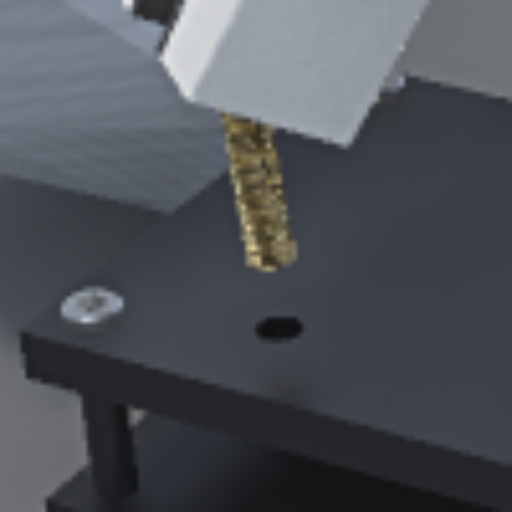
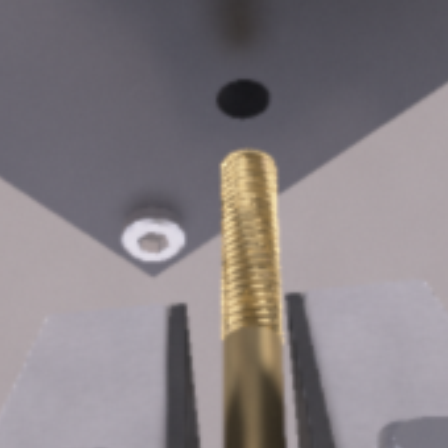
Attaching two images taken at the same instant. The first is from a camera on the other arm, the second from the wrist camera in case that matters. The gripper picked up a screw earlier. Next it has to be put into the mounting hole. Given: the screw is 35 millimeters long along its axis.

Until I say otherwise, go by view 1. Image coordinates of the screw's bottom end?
x=271, y=259

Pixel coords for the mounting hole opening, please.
x=279, y=329

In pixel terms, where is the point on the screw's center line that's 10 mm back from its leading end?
x=257, y=175

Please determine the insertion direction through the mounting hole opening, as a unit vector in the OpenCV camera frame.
[-0.05, 0.83, 0.56]

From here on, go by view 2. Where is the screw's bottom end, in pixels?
x=248, y=166

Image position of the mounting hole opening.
x=243, y=99

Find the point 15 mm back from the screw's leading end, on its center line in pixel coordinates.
x=251, y=306

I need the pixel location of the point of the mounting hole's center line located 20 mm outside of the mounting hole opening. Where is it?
x=254, y=263

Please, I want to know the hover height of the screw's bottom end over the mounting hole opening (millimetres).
8.7

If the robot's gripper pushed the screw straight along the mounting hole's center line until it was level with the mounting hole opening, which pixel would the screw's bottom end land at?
x=243, y=100

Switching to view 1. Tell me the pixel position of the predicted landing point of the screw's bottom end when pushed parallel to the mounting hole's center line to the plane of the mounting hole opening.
x=278, y=329

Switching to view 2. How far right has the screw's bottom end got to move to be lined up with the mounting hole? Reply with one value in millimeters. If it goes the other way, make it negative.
0.0

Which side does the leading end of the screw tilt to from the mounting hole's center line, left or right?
right

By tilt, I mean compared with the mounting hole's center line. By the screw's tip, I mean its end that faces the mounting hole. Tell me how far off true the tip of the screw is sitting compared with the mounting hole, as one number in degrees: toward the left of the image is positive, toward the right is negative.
-2°

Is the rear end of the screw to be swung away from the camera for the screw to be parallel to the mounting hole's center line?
no

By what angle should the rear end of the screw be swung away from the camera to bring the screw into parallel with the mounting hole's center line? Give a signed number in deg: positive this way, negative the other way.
-3
